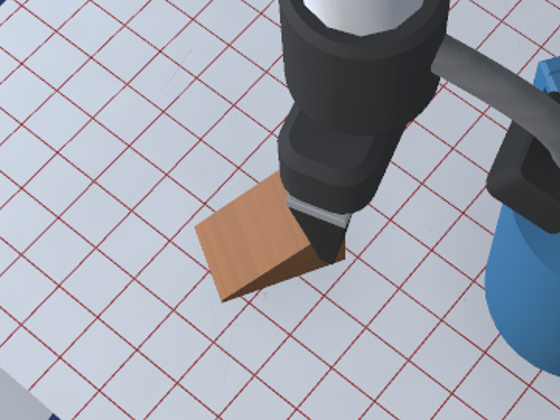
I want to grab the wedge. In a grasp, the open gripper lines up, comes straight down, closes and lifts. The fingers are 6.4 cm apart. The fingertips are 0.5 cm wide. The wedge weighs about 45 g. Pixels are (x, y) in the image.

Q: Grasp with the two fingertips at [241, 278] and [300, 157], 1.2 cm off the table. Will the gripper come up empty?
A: Yes.
